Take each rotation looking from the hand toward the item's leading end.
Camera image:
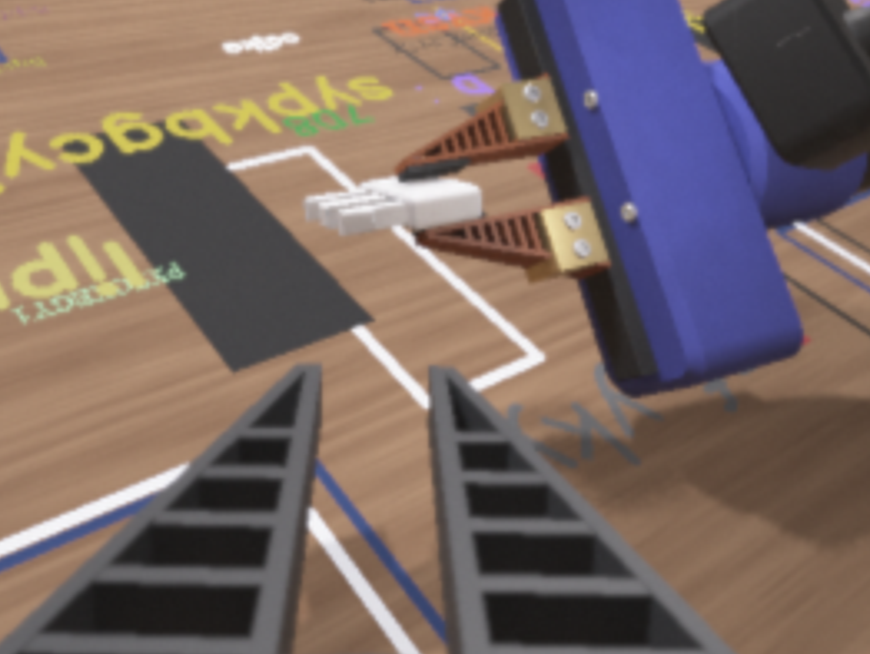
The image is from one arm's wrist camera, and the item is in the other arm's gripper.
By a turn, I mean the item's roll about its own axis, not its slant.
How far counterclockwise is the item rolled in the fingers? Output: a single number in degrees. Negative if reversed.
25
